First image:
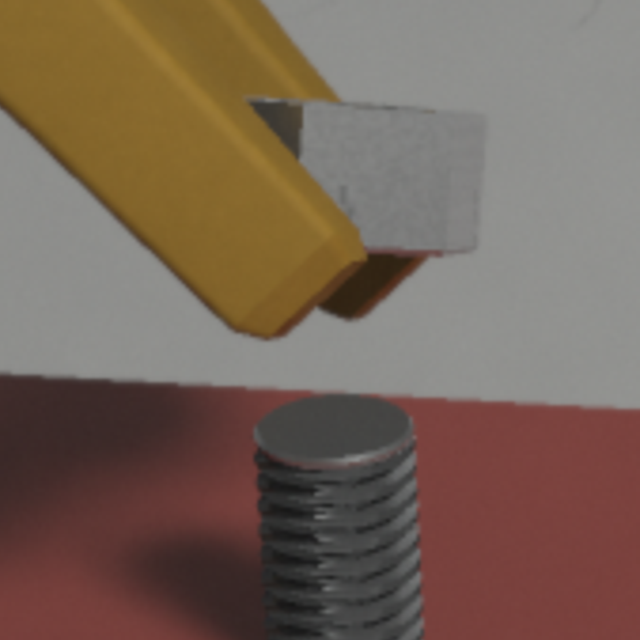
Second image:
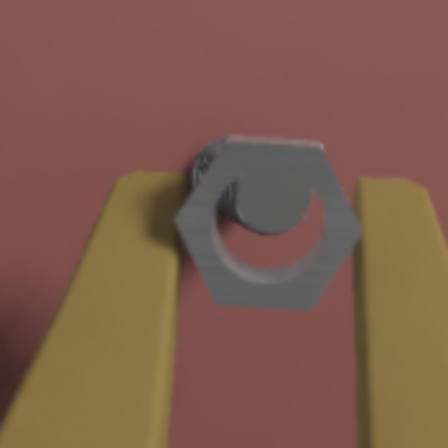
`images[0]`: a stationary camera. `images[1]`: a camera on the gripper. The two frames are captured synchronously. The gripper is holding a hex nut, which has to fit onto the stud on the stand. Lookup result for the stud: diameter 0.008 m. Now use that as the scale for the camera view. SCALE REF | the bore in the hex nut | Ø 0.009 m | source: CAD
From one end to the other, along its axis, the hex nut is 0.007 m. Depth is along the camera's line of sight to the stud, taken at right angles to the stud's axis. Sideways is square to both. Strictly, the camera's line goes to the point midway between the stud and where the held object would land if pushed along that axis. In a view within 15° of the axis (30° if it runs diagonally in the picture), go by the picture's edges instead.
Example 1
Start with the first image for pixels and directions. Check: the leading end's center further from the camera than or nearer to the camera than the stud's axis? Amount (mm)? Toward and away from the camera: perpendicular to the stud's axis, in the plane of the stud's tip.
3.6 mm further
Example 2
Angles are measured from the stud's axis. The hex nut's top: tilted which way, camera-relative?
Away from the camera.
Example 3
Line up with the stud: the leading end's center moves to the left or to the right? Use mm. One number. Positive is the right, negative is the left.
-0.3
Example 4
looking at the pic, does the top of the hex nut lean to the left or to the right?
right
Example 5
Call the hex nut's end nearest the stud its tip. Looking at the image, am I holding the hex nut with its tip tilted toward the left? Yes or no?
Yes
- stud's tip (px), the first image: (333, 425)
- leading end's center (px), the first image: (331, 245)
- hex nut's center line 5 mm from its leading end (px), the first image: (338, 141)
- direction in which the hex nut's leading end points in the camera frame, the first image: [-0.07, 1.00, 0.03]
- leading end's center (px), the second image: (269, 214)
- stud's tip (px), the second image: (275, 193)
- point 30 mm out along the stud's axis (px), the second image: (432, 259)
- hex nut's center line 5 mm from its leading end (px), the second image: (269, 222)
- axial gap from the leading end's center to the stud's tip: 7.9 mm
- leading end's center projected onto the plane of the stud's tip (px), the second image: (237, 199)
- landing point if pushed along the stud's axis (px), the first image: (339, 394)
